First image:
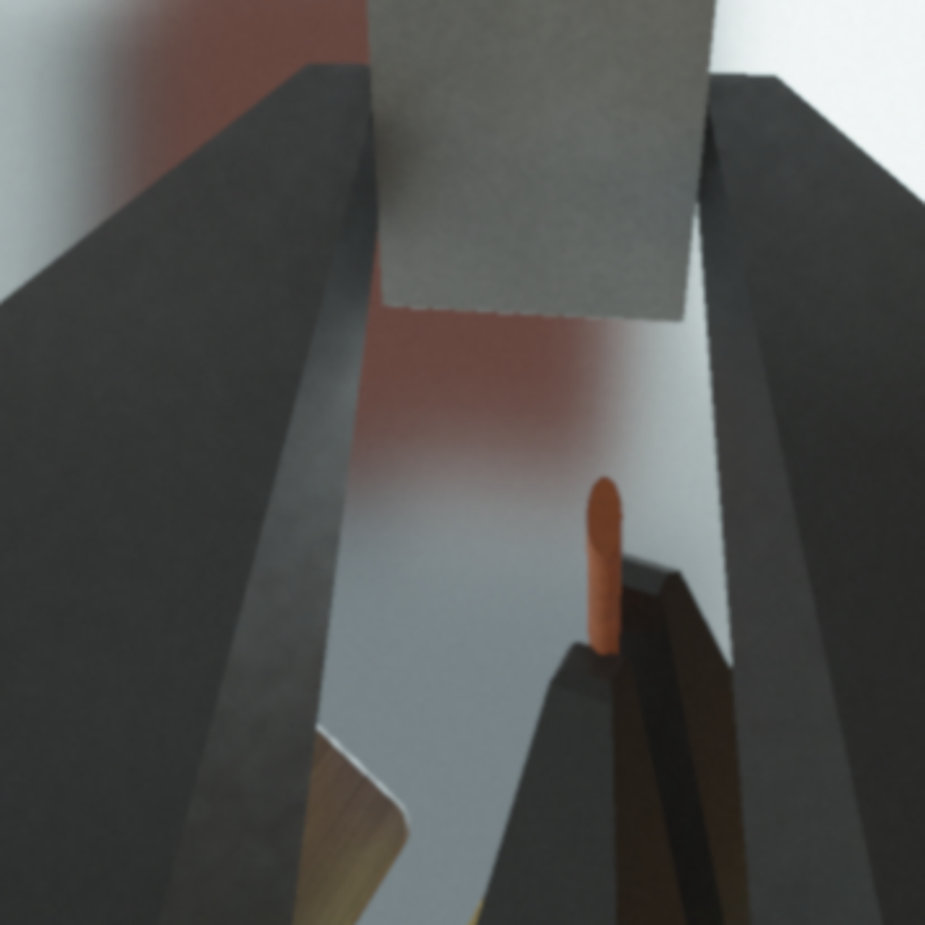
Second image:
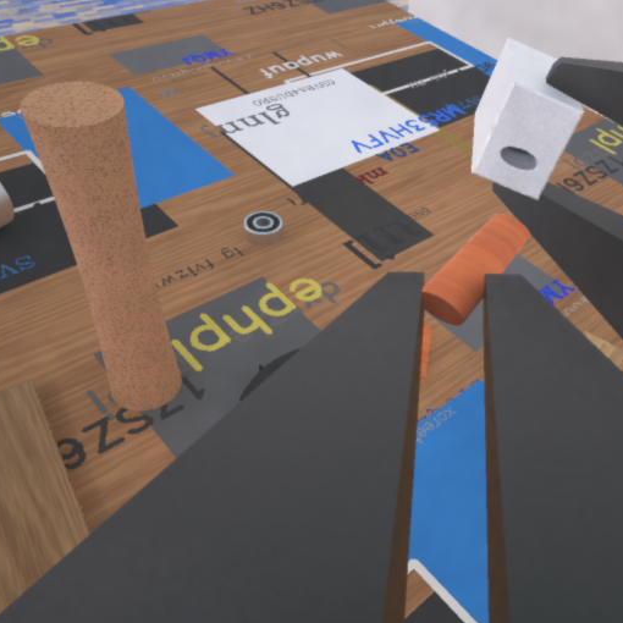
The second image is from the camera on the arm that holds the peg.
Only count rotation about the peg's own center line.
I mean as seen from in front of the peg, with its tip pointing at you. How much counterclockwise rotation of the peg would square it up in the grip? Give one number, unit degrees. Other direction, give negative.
-24.4

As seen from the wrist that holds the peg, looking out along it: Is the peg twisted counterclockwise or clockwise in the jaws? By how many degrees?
clockwise, 24.4°
